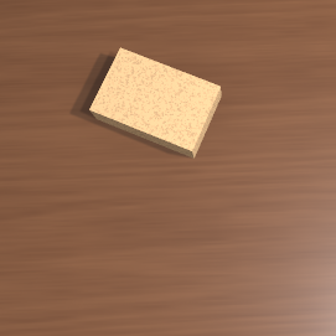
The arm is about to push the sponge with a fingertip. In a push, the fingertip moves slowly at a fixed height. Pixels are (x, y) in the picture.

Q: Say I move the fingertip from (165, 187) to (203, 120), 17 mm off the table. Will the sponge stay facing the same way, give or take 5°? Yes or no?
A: No

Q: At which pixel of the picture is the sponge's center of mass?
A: (157, 103)

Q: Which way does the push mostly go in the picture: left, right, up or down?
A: up
